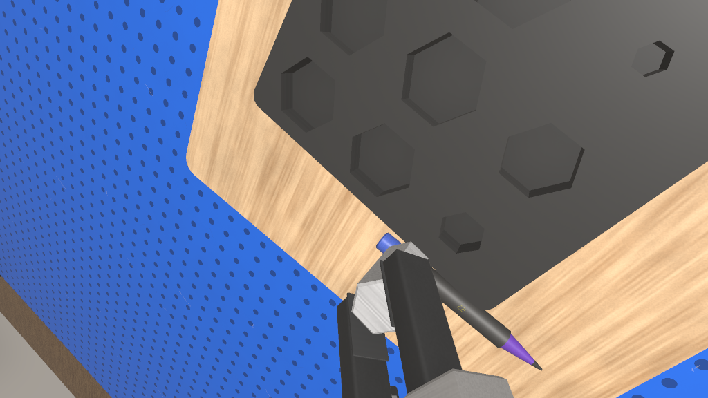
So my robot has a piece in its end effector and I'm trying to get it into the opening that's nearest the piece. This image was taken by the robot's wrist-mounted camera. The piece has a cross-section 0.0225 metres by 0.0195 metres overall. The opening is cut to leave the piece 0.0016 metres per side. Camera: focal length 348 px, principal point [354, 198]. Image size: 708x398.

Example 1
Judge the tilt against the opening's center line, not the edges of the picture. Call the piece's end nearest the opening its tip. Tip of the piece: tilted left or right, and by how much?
Left by 8°

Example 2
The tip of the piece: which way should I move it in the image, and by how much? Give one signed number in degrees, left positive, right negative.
-8°

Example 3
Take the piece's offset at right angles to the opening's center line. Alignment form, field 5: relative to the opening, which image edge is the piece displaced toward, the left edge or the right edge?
Left edge

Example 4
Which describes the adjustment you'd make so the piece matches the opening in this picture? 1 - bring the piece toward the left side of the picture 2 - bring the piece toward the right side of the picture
2

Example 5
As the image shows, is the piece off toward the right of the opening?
No

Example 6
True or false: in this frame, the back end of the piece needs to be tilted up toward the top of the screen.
False

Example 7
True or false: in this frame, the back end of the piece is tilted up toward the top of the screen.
True
